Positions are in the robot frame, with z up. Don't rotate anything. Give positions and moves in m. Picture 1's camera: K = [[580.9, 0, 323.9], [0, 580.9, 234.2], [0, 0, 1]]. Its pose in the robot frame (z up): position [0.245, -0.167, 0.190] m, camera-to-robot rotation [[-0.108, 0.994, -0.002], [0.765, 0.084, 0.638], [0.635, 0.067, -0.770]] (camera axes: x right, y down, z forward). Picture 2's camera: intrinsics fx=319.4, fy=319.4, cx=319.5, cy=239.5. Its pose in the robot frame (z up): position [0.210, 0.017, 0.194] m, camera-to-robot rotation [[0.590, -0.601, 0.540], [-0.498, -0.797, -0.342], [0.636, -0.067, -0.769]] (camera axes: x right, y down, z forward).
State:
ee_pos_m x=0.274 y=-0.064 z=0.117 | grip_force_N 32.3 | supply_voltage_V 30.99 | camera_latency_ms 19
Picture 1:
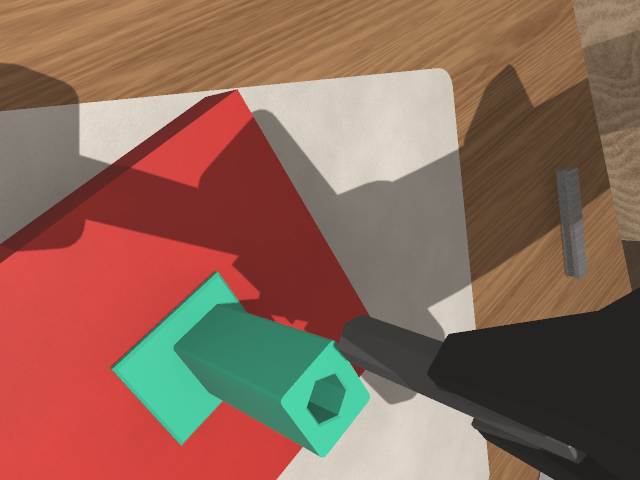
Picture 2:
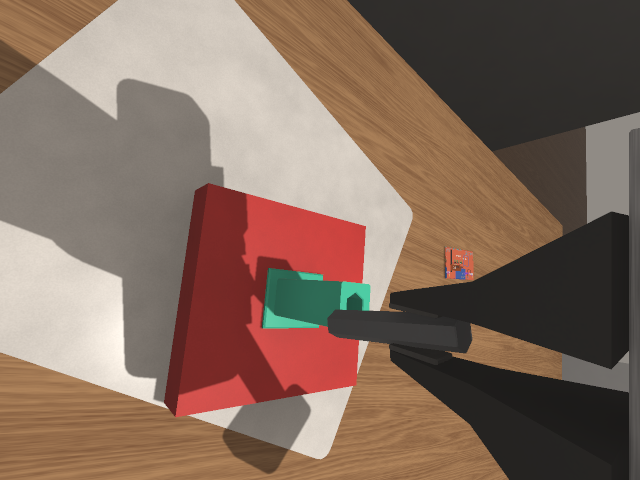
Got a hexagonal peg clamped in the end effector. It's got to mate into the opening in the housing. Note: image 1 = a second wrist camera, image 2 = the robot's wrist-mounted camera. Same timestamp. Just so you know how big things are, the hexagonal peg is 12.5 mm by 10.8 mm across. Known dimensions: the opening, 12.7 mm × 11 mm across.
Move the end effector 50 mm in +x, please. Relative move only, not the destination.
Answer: x=0.050 y=0.000 z=0.000

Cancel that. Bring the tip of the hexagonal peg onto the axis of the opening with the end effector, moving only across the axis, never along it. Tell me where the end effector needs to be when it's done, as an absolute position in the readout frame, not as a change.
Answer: x=0.290 y=-0.069 z=0.117
